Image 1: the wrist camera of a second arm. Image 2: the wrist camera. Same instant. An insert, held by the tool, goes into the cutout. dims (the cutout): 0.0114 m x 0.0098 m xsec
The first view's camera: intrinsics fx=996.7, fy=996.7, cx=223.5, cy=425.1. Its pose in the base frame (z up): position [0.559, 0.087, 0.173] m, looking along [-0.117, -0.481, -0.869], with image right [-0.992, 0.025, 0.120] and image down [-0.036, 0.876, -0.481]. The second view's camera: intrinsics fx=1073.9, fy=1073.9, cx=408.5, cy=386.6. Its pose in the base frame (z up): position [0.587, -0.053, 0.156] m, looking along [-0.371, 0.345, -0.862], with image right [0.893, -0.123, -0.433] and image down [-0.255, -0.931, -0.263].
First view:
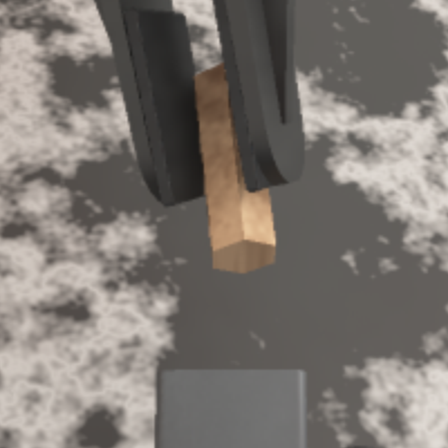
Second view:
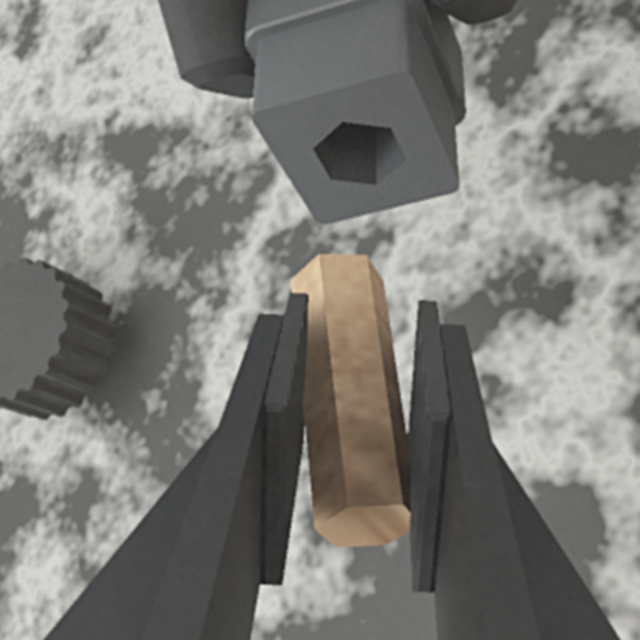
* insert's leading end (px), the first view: (244, 257)
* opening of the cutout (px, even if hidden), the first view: (231, 395)
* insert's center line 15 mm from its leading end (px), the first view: (233, 165)
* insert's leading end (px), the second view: (337, 280)
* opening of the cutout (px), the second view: (360, 154)
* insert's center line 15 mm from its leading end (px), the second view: (352, 398)
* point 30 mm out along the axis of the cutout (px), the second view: (360, 366)
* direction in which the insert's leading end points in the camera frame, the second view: [-0.13, -0.84, 0.52]
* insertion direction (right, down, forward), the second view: [-0.03, -0.85, 0.52]
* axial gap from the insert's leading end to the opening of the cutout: 0.020 m
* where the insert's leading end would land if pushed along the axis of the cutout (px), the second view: (339, 146)
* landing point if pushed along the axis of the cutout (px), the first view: (244, 390)
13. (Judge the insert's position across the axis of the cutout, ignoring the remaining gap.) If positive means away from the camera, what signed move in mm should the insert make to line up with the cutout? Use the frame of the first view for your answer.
+2 mm
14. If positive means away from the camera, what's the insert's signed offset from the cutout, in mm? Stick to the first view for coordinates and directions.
-2 mm
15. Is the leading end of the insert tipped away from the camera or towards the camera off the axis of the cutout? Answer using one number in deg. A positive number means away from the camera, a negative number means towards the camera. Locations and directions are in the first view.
-2.1
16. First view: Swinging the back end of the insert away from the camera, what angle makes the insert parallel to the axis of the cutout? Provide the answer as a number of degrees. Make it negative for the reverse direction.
-2.1
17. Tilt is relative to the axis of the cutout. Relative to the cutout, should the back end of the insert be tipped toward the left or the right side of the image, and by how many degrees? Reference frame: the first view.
Toward the right side, 5.8 degrees
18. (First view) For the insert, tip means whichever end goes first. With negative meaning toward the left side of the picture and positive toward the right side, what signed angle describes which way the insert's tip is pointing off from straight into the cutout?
+5.8°
